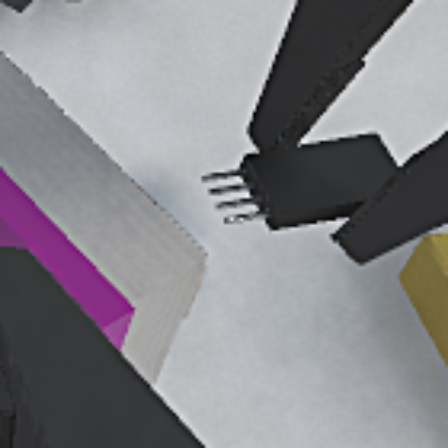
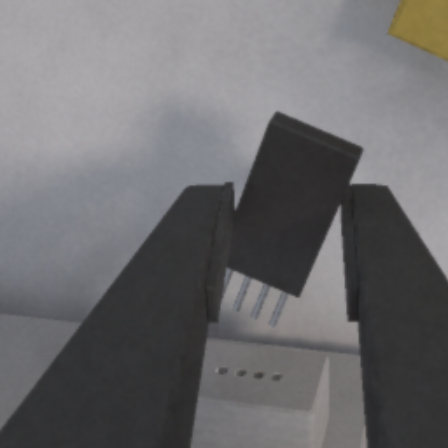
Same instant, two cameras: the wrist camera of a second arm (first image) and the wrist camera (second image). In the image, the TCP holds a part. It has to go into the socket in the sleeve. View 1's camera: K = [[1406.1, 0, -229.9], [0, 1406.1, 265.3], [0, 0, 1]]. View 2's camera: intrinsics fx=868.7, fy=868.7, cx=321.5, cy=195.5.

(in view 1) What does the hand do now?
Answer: Tilt the part's back end 19 degrees up in the image and 6 degrees farther from the camera, pivoting on its tip. Move the part 2 mm farther from the camera. Then slide it straight in.
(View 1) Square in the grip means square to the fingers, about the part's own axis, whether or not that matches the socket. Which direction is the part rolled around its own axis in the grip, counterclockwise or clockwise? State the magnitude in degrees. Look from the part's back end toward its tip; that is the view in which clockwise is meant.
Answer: Clockwise, 12 degrees
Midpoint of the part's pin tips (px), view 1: [214, 199]
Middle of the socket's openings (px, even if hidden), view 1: [147, 242]
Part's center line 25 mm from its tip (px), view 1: [379, 171]
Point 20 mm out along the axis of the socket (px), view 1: [255, 178]
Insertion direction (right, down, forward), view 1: [-0.84, 0.45, -0.30]
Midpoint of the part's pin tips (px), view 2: [245, 313]
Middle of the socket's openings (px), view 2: [249, 373]
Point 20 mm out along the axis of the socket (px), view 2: [243, 247]
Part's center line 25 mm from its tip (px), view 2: [311, 148]
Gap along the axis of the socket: 11 mm
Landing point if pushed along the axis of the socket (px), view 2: [248, 382]
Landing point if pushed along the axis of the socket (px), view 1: [151, 236]
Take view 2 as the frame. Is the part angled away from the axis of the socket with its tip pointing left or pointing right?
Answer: Left
